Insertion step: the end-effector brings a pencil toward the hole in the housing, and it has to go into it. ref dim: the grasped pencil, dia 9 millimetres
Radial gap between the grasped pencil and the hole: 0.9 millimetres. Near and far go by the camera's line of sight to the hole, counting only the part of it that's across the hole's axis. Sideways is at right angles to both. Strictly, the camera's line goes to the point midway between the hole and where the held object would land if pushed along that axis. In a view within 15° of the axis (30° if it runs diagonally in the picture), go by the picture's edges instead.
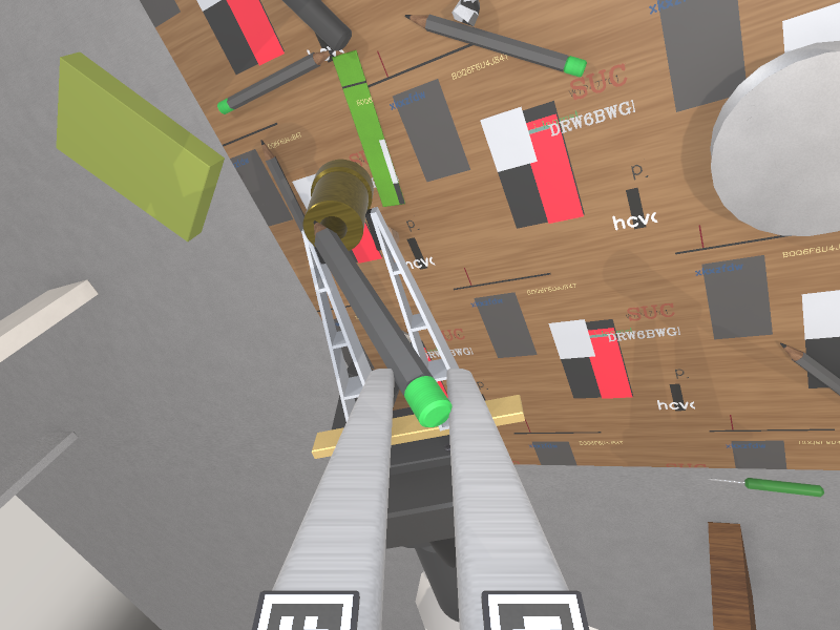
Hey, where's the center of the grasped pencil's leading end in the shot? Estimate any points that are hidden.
(314, 221)

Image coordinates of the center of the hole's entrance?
(333, 228)

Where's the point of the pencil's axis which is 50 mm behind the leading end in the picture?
(357, 288)

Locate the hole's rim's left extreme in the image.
(319, 224)

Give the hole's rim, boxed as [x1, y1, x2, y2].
[319, 216, 347, 240]

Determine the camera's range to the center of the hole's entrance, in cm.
21.9 cm

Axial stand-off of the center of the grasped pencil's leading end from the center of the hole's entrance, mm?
1.4 mm

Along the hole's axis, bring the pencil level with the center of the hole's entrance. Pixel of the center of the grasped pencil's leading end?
(315, 220)

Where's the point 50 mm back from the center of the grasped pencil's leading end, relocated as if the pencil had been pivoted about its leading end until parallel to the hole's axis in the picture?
(290, 298)

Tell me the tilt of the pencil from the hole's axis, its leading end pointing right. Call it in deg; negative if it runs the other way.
-23

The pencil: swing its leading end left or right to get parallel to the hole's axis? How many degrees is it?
right, 23°

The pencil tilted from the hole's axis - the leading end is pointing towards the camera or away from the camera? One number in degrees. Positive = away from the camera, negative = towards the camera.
9

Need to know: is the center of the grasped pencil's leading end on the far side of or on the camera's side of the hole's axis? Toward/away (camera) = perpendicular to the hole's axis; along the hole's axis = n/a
camera's side

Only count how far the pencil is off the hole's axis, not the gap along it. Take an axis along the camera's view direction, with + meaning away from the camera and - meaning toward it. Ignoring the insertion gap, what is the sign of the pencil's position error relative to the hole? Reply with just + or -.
-

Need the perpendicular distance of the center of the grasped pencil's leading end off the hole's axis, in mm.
7.6 mm
